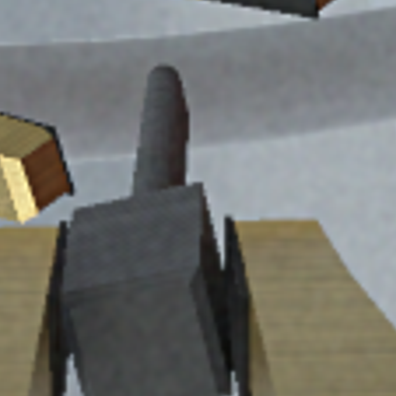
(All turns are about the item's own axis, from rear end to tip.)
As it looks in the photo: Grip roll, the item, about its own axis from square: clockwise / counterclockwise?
counterclockwise
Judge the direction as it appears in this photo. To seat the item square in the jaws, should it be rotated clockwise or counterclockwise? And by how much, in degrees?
12° clockwise
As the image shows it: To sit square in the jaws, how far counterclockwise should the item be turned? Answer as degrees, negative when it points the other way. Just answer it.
-12
